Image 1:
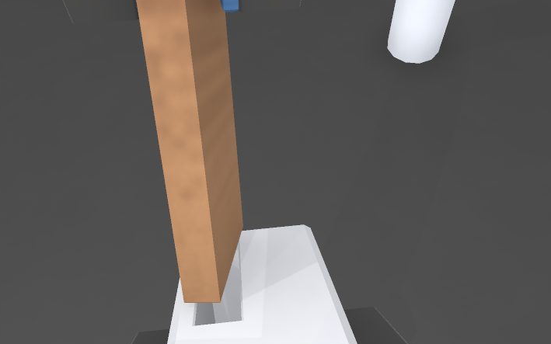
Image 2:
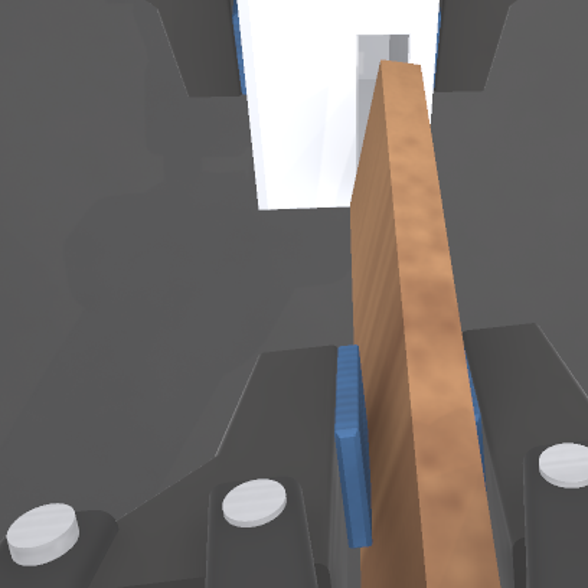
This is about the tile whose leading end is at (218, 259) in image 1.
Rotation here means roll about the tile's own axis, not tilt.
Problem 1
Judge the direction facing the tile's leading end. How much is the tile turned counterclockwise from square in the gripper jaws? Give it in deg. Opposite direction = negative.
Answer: 15
